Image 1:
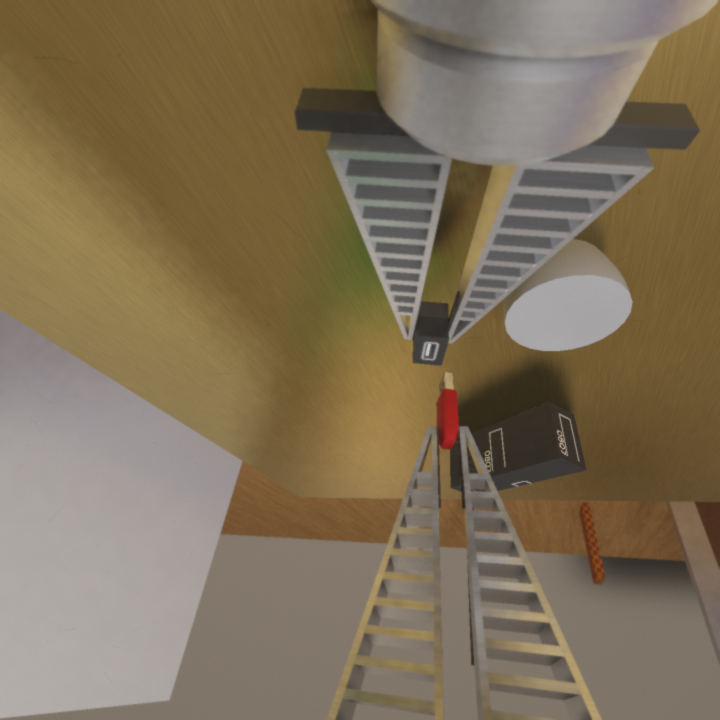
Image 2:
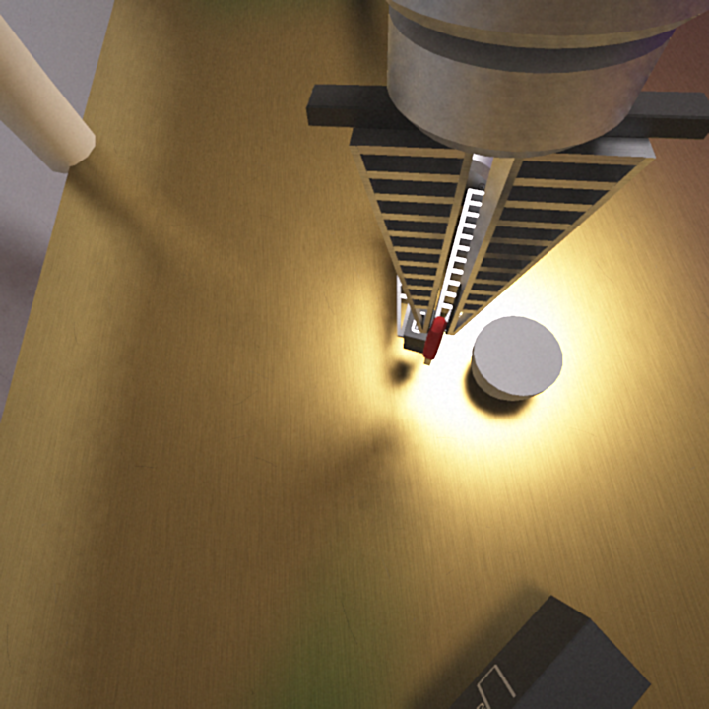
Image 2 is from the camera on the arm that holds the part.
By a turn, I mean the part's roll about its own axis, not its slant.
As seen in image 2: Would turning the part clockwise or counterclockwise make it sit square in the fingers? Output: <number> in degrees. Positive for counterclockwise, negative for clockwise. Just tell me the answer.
15

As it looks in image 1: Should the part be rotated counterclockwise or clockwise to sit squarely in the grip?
Counterclockwise

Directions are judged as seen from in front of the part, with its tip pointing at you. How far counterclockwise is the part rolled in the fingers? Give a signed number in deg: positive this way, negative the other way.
15
